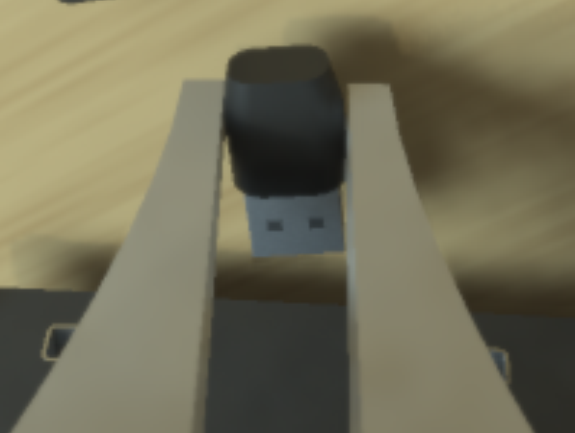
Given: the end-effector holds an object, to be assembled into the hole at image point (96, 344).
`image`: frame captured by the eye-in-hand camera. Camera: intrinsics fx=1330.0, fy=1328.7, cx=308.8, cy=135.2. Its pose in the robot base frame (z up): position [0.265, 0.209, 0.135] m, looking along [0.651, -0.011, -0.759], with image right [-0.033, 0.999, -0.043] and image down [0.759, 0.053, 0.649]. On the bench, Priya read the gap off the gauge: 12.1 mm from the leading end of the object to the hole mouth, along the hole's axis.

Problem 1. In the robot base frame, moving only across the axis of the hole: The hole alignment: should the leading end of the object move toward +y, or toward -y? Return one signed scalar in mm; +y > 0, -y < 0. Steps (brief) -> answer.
Move to the right ≈ -26.9 mm, along [0.00, 0.99, -0.13]
Move away from the viewer ≈ -5.3 mm, along [0.00, -0.13, -0.99]
y: -26.9 × 0.99 + -5.3 × -0.13 = -25.9 mm
So: -25.9
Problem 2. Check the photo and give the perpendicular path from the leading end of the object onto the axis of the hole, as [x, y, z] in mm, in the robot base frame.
[0.0, -26.0, 8.8]
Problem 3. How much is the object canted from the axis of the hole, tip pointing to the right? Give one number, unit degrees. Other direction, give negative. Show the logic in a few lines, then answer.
Tip at (299, 243)
20 mm back along its center line: (285, 126)
If it were straight, that would be at (304, 126)
The difference has a component of 18.9 px to the left
At about 8.27 px/mm, that's 18.9 / 8.27 = 2.3 mm
Its back end leans asin(2.3 / 20) = 7° that way, so its tip points to the right
So: 7
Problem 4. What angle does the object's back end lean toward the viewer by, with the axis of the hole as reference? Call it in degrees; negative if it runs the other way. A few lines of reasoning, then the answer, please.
If it were straight, the object would be seen about 45° from end-on
It's seen about 45° from end-on
Its back end leans 45 - 45 = 0°
So: 0
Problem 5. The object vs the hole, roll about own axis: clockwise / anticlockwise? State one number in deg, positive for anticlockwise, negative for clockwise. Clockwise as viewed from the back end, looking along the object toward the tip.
2
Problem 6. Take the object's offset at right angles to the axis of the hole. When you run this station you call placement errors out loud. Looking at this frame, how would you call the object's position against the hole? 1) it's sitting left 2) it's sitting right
2
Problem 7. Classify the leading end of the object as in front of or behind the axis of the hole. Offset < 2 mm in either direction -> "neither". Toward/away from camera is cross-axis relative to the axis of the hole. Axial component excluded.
behind
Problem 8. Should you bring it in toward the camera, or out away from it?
In toward the camera
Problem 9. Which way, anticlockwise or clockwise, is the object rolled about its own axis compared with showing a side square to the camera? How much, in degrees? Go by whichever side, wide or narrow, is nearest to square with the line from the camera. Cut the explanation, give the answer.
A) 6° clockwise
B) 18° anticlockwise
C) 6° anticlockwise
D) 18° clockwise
A
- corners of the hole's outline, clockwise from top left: (52, 327), (147, 332), (141, 362), (44, 357)
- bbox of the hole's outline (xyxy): [44, 327, 147, 362]
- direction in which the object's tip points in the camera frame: [0.08, 0.76, 0.65]
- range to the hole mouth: 17.9 cm
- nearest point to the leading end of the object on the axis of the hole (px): (89, 282)
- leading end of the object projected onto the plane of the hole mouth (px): (297, 306)
